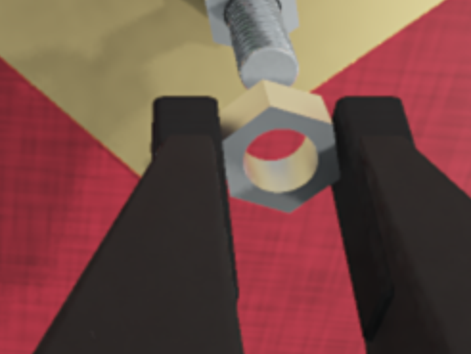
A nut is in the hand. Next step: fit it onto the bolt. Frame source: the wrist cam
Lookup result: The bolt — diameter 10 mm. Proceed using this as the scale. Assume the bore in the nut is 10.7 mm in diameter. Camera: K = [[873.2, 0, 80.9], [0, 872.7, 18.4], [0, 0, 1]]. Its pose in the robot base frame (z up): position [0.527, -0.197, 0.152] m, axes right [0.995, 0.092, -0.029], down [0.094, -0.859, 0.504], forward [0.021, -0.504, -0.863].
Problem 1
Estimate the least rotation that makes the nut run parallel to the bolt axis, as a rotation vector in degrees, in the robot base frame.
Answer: [7, 2, 0]
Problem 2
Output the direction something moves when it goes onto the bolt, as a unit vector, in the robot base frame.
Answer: [0.00, 0.00, -1.00]
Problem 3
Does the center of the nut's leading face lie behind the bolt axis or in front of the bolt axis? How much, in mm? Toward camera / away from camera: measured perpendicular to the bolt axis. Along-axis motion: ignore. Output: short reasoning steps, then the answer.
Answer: Leading end at (271, 131), bolt at (269, 73)
Gap along the axis ≈ 12.7 mm
Pushed straight on, it lands at (259, 84)
Its miss has a component of 8.2 px away from the viewer
Scale that way ≈ 4.96 px/mm
Offset = 8.2 / 4.96 = 1.7 mm
=> Behind, 1.7 mm
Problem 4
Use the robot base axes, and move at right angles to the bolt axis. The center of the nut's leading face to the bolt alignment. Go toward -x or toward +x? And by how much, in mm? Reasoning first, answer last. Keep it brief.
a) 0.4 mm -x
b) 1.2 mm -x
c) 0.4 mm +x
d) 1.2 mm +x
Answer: Move to the right ≈ 2.0 mm, along [0.92, 0.40, 0.00]
Move away from the viewer ≈ -1.6 mm, along [0.40, -0.92, 0.00]
x: 2.0 × 0.92 + -1.6 × 0.4 = 1.2 mm
=> d
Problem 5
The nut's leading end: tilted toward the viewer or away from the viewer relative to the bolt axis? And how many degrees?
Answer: Away, 7°
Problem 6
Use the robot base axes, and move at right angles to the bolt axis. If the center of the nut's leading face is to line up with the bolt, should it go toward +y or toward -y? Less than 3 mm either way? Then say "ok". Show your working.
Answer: Move to the right ≈ 2.0 mm, along [0.92, 0.40, 0.00]
Move away from the viewer ≈ -1.6 mm, along [0.40, -0.92, 0.00]
y: 2.0 × 0.4 + -1.6 × -0.92 = 2.3 mm
=> ok
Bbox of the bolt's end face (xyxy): [240, 48, 298, 96]
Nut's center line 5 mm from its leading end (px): (276, 148)
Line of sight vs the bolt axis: 35°
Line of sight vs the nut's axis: 31°
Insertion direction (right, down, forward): [0.03, -0.50, 0.86]
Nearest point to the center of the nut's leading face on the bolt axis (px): (282, 119)
